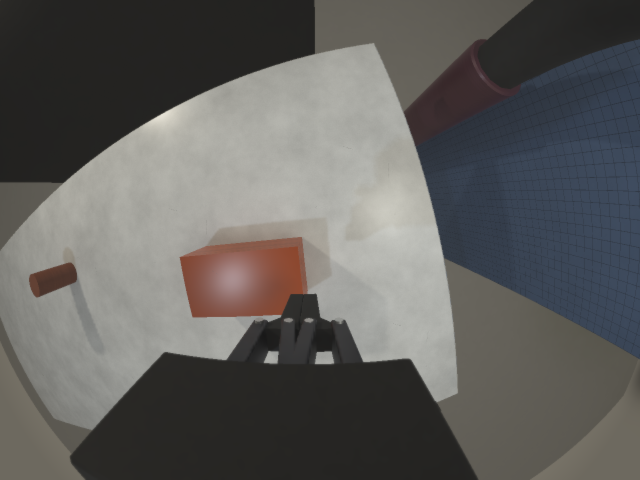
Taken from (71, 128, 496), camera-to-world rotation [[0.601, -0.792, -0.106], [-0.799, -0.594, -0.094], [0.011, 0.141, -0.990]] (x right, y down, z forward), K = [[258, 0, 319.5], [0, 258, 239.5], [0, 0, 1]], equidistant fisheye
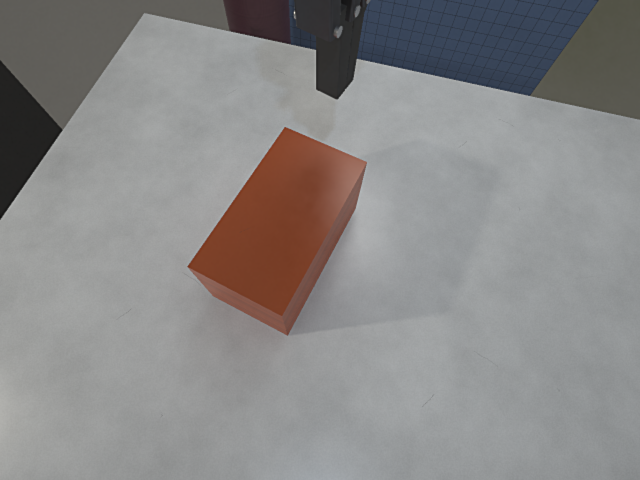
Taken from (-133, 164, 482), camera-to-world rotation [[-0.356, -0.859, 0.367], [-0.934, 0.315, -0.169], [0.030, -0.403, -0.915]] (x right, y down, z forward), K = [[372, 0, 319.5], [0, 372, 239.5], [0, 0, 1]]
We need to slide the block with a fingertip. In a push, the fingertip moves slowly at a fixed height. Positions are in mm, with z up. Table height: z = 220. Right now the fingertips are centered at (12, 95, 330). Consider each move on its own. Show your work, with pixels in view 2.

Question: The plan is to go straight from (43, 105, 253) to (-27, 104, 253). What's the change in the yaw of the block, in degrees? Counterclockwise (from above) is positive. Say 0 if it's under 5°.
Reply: Center of mass: (286, 232)
Path: (301, 138) to (335, 214)
Looking along the push, its line passes 36 mm left of the center of mass.
Pushing on the left turns it clockwise.
Answer: -27

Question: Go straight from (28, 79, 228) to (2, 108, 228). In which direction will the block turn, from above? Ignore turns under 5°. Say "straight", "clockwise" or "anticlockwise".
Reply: Center of mass: (286, 232)
Path: (336, 163) to (315, 199)
The line of the push goes through the center of mass.
That leaves almost no lever to turn it.
Answer: straight
